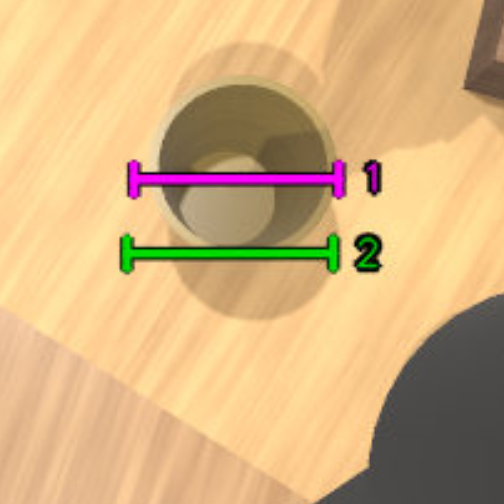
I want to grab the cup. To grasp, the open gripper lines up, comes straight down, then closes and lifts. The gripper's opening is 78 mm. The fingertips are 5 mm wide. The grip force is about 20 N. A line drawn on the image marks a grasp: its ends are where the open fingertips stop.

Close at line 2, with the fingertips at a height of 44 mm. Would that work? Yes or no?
No
